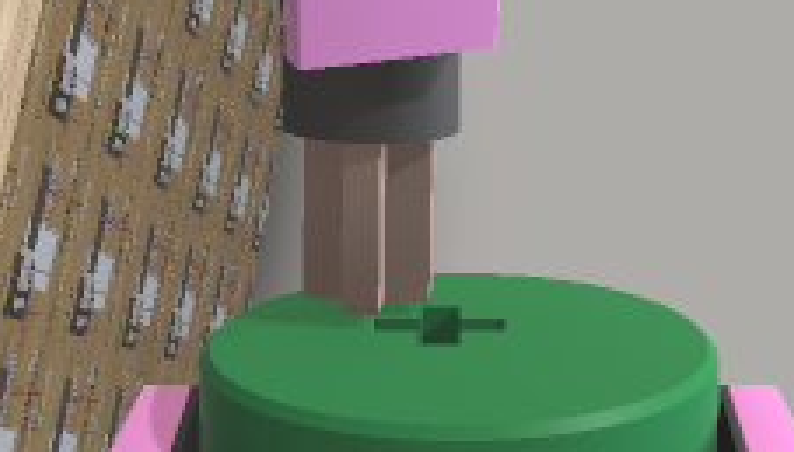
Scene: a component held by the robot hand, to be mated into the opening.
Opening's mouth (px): [439, 324]
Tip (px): [368, 295]
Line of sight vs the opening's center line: 73 deg
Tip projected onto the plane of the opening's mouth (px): [368, 311]
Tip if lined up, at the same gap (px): [439, 308]

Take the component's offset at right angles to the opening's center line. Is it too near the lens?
No

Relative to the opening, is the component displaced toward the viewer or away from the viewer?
Away from the viewer

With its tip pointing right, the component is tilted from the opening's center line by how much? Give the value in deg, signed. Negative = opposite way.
-1

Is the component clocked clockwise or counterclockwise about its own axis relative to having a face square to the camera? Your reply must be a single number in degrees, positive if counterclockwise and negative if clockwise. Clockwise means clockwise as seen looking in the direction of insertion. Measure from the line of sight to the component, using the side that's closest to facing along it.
-7
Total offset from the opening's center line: 8.6 mm
